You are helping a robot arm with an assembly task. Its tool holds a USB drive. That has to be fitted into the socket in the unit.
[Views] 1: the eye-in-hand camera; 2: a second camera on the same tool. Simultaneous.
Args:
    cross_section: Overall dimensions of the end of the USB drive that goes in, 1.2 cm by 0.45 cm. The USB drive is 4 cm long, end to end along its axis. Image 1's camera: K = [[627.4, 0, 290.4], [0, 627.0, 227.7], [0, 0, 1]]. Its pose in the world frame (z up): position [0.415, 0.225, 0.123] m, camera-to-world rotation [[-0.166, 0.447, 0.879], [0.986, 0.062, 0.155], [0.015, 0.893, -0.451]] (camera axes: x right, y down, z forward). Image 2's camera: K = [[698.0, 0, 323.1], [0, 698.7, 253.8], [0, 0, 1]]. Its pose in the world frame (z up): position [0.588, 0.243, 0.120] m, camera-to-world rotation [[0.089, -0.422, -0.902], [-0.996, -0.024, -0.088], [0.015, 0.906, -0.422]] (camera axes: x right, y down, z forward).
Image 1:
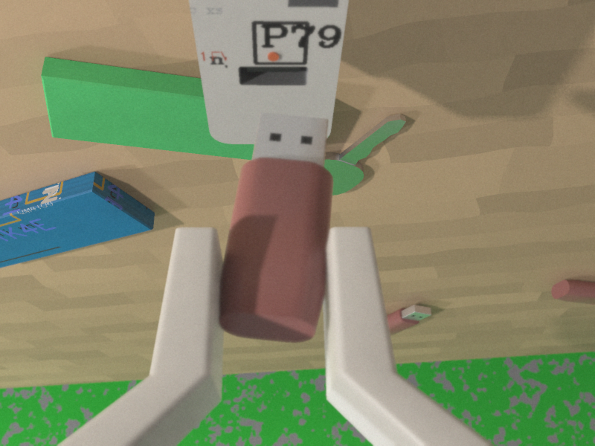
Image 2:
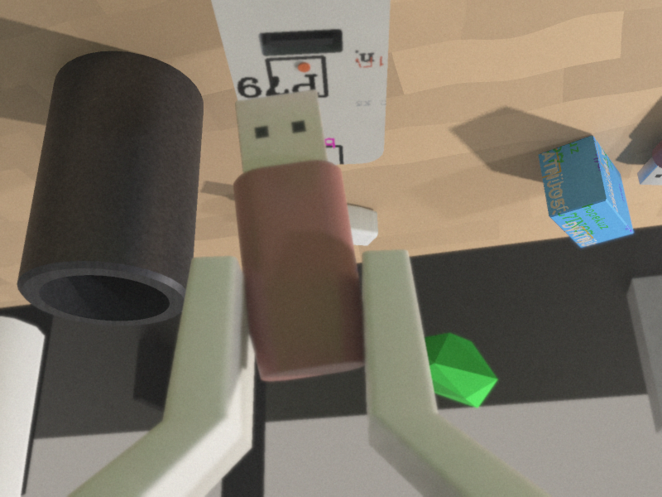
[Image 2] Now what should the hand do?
Swing the USB drive's rear end 7° left and 7° closer to the camera, pivoting on its tip. Shift the USB drive 4 mm right. Then push it straight in.
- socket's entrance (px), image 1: [273, 76]
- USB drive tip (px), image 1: [293, 123]
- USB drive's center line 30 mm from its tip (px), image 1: [274, 268]
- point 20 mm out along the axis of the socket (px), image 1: [273, 167]
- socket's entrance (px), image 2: [301, 42]
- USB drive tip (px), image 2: [277, 102]
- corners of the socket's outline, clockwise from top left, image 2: [257, 32], [342, 28], [343, 52], [262, 56]
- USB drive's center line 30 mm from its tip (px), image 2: [303, 298]
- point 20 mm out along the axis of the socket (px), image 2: [301, 153]
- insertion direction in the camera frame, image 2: [-0.02, -0.91, 0.42]
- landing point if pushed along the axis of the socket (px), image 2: [278, 44]
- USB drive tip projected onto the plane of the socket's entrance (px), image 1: [292, 75]
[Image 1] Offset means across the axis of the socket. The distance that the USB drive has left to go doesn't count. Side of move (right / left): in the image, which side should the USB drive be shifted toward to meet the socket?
Left
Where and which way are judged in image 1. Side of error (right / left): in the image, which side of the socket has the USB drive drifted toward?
Right
